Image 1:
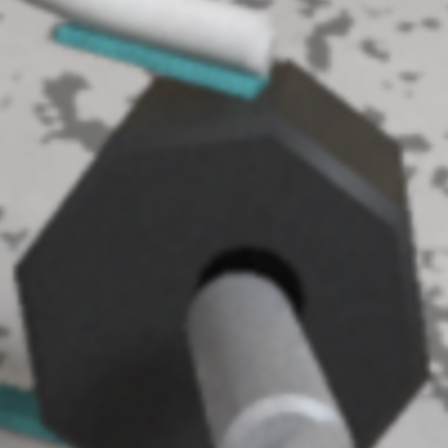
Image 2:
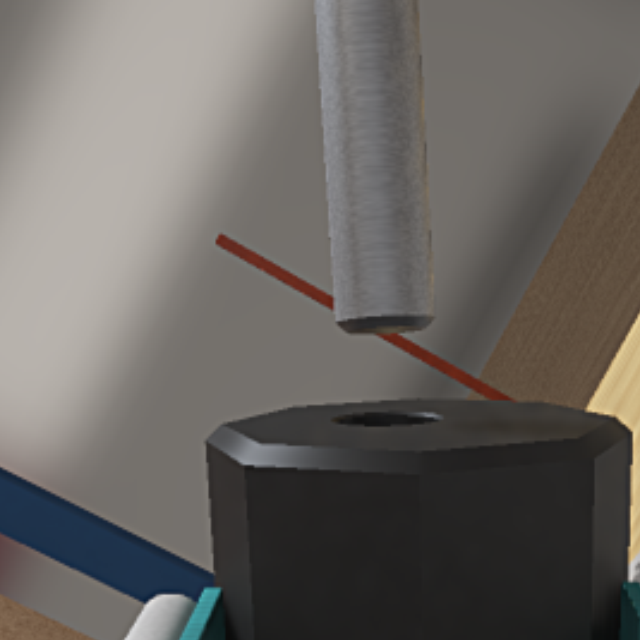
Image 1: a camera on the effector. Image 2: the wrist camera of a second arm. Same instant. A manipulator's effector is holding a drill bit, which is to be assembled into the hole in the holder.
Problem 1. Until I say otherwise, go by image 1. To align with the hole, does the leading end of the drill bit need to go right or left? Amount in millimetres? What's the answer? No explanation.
0 mm
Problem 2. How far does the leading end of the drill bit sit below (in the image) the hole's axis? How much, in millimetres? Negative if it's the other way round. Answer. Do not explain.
0
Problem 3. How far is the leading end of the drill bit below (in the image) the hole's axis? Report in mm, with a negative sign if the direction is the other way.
0
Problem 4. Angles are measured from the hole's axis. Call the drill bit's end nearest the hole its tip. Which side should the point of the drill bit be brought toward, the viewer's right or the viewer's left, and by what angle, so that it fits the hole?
The viewer's right, 8°
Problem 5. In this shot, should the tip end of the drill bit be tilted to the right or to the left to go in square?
It should be tilted to the right.
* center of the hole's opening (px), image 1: [247, 301]
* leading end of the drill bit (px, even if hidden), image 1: [239, 323]
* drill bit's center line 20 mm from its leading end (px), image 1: [255, 369]
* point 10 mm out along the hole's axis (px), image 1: [243, 322]
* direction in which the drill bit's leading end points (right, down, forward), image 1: [-0.14, -0.30, 0.94]
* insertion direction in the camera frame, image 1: [0.00, -0.30, 0.95]
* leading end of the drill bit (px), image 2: [386, 330]
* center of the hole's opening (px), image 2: [387, 418]
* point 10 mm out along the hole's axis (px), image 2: [385, 336]
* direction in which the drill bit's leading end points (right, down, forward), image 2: [0.06, 0.99, 0.10]
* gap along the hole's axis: 11 mm
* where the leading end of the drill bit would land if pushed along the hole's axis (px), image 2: [388, 419]
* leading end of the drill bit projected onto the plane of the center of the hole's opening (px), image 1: [243, 302]
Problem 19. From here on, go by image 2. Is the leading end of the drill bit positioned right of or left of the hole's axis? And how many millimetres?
0 mm
